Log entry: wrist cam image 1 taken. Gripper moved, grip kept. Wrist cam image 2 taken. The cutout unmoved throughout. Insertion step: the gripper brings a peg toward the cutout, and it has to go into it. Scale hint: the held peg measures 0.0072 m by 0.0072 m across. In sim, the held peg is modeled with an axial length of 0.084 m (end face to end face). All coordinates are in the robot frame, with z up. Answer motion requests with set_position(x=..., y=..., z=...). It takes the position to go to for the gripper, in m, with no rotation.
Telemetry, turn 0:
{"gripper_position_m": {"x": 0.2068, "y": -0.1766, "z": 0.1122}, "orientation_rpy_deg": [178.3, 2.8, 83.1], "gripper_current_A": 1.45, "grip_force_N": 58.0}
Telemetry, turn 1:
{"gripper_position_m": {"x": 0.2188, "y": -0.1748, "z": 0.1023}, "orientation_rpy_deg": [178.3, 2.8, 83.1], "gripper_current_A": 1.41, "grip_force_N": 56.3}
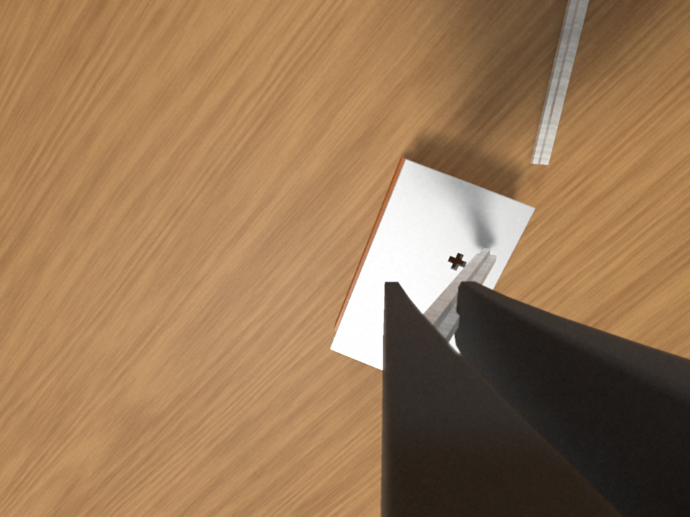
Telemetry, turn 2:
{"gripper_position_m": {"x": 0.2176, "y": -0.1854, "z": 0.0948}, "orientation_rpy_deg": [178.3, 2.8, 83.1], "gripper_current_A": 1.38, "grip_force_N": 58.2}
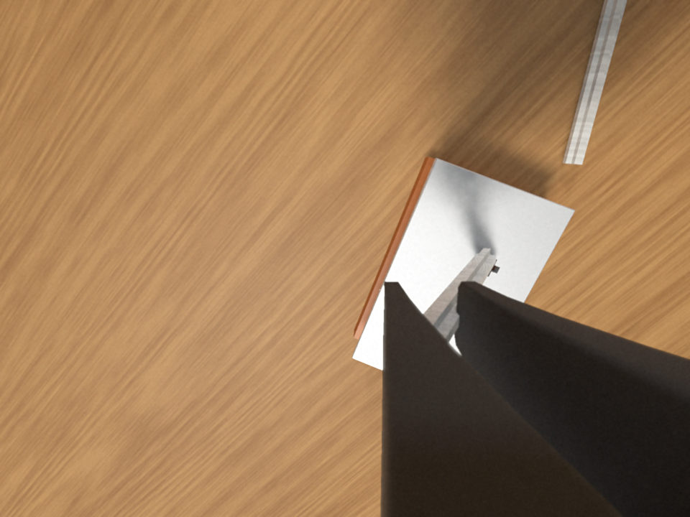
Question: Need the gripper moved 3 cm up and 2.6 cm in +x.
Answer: set_position(x=0.2436, y=-0.1854, z=0.1248)
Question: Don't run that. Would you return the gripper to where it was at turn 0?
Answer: set_position(x=0.2068, y=-0.1766, z=0.1122)
